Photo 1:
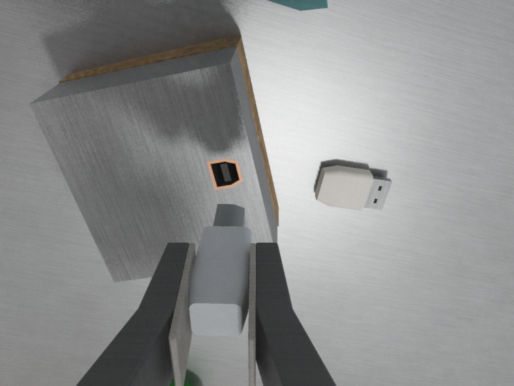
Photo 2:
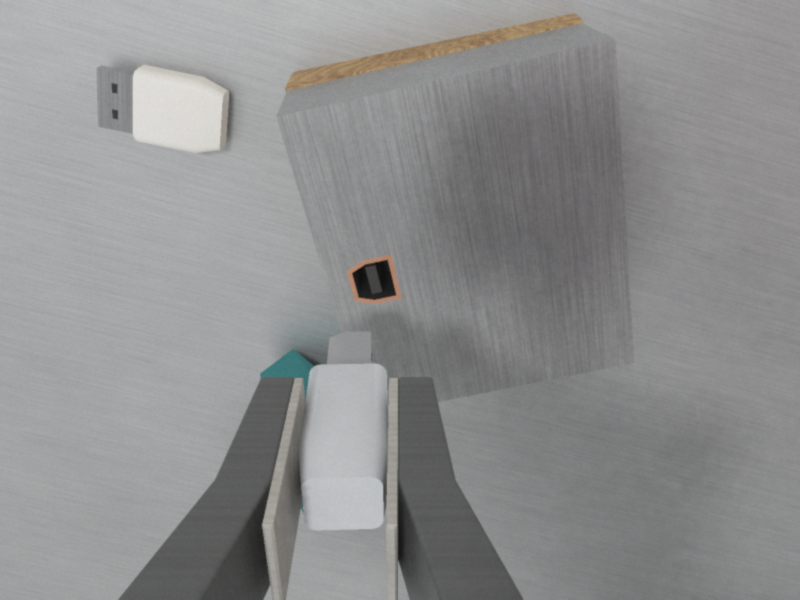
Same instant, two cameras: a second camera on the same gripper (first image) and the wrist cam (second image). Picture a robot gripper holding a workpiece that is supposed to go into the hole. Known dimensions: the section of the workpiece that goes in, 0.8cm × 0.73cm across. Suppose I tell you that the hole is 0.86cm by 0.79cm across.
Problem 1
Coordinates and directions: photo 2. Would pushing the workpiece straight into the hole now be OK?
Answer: Not yet. Roll the workpiece 11.9° anticlockwise, as seen from its rear end. Move the workpiece 4.5 mm to the right and 0.6 mm toward the viewer. Then slide it straight in.
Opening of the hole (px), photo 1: [225, 173]
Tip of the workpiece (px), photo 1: [231, 216]
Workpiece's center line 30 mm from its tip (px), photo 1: [220, 293]
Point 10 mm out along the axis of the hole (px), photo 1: [222, 188]
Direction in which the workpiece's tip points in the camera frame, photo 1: [0.03, -0.51, 0.86]
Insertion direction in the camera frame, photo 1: [0.05, -0.50, 0.86]
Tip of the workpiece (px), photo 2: [350, 350]
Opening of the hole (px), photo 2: [373, 281]
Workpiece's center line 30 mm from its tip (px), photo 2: [345, 464]
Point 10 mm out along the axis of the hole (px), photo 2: [374, 304]
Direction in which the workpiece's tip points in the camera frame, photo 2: [-0.03, -0.47, 0.88]
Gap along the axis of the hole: 25.6 mm
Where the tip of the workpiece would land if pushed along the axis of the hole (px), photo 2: [352, 284]
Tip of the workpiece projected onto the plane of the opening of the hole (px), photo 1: [239, 172]
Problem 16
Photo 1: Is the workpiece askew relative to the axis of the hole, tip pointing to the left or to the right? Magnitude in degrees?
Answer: Left, 1.0°
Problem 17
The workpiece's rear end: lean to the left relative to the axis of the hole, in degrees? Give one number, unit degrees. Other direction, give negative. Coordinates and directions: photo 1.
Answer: -1.0
